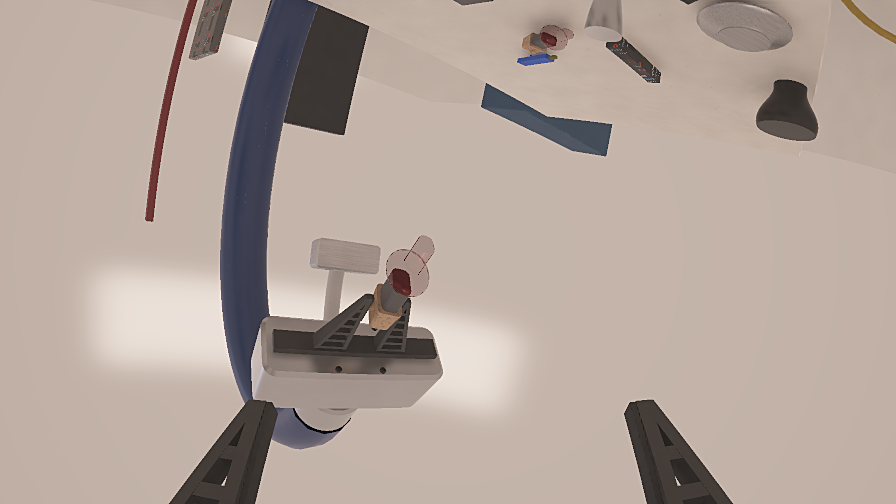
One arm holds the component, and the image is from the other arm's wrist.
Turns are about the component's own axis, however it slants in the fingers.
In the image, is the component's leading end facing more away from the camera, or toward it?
Toward
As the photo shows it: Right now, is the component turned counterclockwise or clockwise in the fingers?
Clockwise
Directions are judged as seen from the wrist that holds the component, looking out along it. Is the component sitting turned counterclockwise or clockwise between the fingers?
Counterclockwise
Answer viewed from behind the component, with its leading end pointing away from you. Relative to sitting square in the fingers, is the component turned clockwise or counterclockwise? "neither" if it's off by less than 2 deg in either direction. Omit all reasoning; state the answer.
Counterclockwise
